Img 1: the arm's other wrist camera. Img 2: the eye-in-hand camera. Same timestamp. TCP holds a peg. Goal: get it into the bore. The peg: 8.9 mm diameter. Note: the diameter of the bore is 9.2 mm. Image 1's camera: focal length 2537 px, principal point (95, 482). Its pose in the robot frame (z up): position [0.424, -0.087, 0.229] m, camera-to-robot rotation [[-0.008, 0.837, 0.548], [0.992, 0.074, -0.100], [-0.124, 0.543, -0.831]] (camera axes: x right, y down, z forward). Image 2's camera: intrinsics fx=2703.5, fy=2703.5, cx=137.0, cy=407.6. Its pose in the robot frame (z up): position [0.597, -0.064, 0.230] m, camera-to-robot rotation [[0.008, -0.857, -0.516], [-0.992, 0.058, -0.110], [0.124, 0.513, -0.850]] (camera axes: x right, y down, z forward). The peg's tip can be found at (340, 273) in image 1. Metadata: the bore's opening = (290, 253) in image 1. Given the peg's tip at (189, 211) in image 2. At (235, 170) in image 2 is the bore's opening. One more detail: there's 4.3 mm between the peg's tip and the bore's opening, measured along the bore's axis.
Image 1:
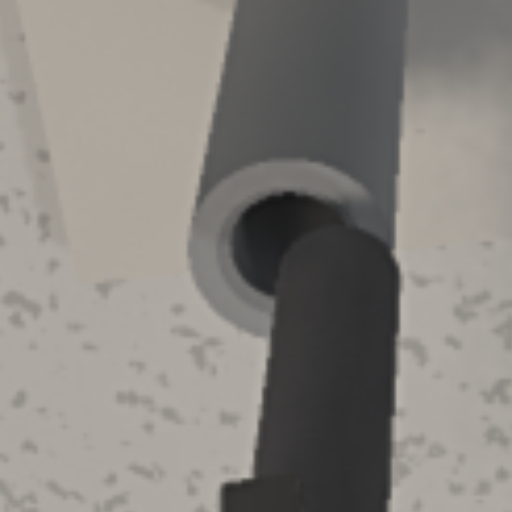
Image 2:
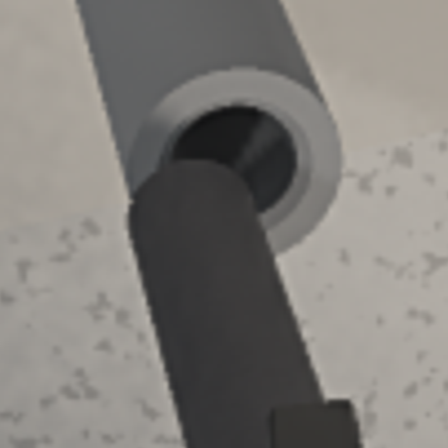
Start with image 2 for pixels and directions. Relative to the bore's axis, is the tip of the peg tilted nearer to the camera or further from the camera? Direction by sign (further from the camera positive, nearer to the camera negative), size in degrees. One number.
0

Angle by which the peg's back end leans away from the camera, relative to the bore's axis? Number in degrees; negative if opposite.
0

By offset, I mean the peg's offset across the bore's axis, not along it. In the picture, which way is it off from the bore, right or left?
left

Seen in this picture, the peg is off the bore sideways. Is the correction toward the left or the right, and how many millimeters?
Toward the right, 3.9 mm
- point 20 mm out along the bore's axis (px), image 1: (272, 390)
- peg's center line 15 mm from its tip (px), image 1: (330, 378)
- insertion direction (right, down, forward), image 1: [0.12, -0.54, 0.83]
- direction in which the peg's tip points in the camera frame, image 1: [0.12, -0.54, 0.83]
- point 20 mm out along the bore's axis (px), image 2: (283, 307)
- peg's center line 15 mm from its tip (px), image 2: (221, 317)
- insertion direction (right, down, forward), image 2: [-0.12, -0.51, 0.85]
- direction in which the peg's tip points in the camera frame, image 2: [-0.12, -0.51, 0.85]
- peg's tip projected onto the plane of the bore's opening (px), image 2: (180, 183)
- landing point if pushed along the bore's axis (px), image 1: (342, 246)
